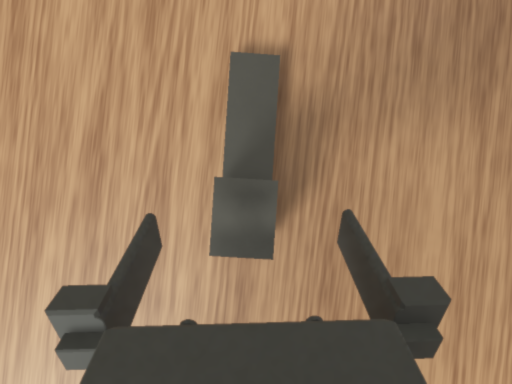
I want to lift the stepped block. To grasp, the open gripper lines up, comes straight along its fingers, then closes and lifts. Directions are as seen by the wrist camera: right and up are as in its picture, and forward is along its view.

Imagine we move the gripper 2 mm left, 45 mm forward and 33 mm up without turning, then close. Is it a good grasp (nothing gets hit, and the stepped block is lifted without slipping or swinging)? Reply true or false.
true
